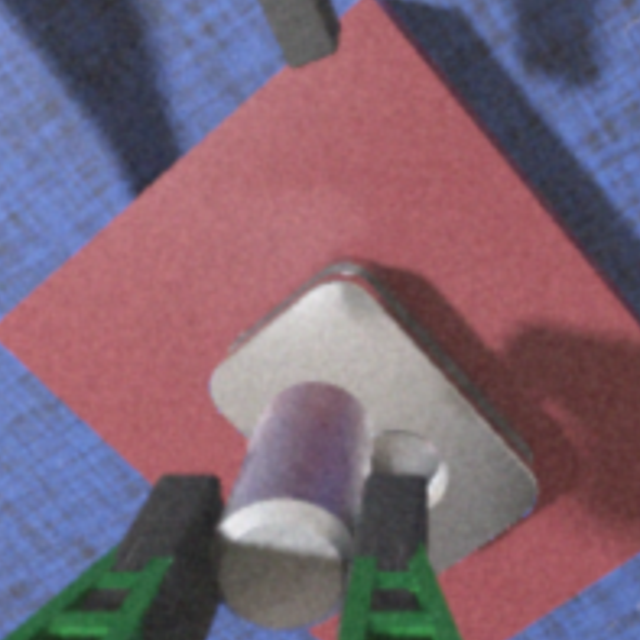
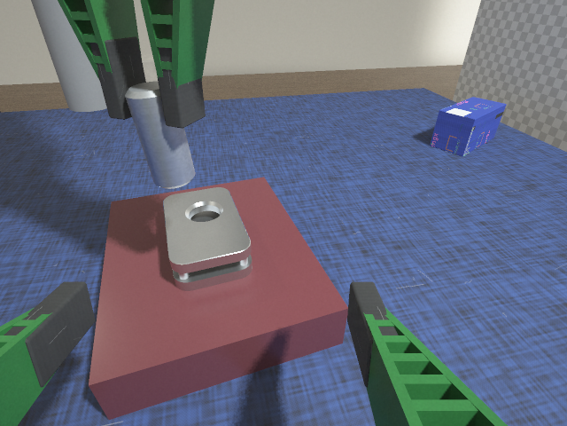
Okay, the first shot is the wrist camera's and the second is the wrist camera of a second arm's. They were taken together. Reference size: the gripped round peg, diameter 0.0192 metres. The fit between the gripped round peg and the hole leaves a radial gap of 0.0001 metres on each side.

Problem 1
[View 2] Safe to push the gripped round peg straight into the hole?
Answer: No. Tilt the gripped round peg's tail end 4.2° right, pivoting on its tip. Move the gripped round peg 12.0 mm right and 31.8 mm away from the camera. Then slide it straight in.
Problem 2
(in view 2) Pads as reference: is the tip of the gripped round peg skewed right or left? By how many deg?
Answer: Right, 3.3°
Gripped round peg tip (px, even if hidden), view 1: x=316, y=429
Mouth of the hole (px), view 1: x=395, y=475
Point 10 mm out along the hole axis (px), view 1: x=392, y=498
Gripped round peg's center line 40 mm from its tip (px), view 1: x=284, y=563
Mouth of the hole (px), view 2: x=204, y=211
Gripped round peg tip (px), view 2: x=175, y=180
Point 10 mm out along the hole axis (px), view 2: x=202, y=197
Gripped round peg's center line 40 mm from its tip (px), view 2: x=150, y=93
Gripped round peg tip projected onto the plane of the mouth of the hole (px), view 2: x=188, y=246
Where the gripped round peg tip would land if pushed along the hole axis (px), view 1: x=346, y=342
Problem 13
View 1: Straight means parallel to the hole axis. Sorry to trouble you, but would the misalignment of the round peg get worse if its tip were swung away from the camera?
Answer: Yes
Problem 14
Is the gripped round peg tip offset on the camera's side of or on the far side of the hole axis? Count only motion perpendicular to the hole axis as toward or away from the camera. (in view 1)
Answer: Camera's side
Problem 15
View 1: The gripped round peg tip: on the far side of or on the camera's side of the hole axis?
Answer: Camera's side
